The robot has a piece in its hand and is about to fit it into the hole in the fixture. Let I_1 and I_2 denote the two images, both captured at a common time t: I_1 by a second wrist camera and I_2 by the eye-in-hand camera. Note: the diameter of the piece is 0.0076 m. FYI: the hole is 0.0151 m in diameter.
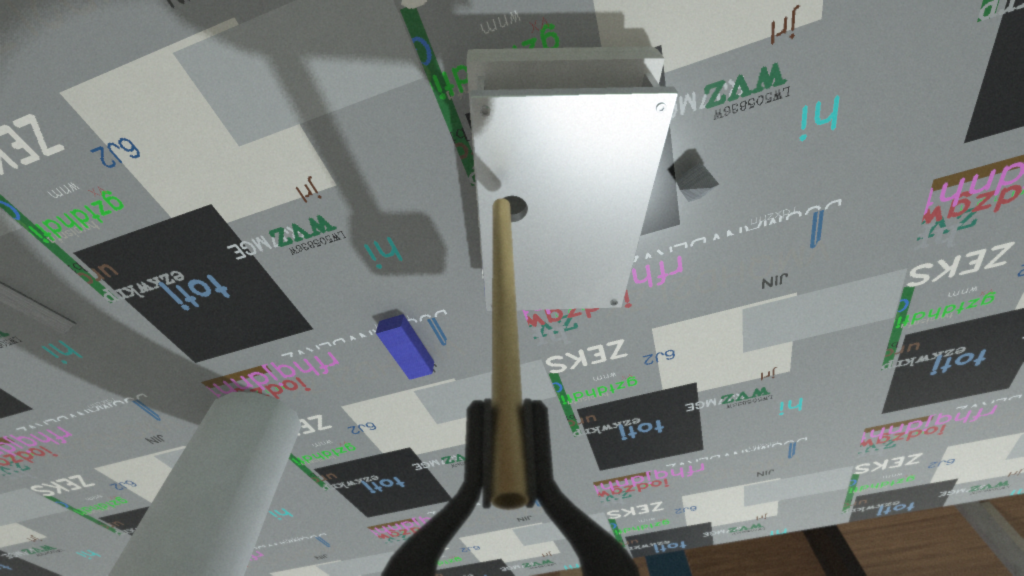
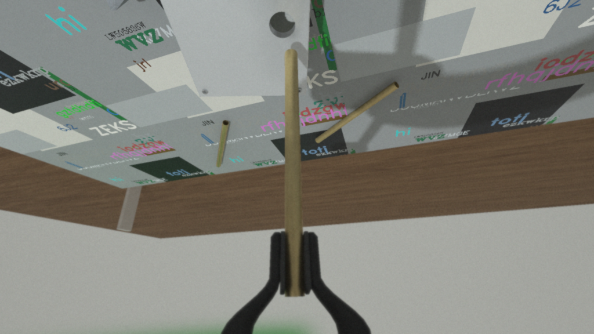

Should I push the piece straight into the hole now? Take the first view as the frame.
No. Swing the piece's back end 8 degrees away from the camera, pivoting on its tip. Shift the piece 0.46 cm right and 1.06 cm away from the camera. Then push it straight in.
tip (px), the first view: (501, 206)
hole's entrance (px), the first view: (511, 209)
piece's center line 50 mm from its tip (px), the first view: (503, 275)
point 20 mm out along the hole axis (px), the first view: (513, 236)
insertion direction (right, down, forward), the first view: [-0.03, -0.72, 0.69]
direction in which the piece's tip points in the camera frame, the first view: [-0.03, -0.62, 0.79]
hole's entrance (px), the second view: (282, 25)
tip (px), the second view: (291, 54)
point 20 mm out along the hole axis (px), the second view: (281, 45)
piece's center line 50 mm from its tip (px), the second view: (292, 125)
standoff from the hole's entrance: 1.21 cm
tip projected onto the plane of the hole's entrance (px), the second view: (290, 42)
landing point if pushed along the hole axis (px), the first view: (500, 190)
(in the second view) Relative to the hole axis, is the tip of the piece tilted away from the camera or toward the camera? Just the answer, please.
toward
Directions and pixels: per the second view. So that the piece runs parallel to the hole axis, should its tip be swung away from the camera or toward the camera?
away
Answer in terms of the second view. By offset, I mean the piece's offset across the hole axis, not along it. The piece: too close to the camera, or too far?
Too far
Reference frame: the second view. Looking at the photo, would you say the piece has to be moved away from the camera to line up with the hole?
No
